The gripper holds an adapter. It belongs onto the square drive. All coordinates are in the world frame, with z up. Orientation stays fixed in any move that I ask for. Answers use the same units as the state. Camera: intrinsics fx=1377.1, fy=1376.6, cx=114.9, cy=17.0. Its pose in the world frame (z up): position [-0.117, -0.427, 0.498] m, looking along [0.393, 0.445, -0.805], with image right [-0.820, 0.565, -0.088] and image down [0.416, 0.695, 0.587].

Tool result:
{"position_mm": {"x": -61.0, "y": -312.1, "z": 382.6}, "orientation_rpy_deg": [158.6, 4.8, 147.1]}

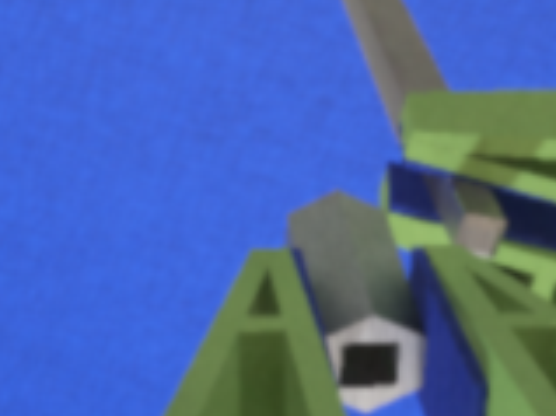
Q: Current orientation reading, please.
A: [158.6, 4.8, 147.1]

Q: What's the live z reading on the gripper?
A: 382.6 mm

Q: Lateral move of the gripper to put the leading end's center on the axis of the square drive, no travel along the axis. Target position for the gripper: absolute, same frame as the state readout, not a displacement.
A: {"x": -75.2, "y": -290.5, "z": 384.1}

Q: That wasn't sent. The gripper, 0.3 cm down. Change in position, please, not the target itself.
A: {"x": 0.0, "y": 0.0, "z": -3.0}
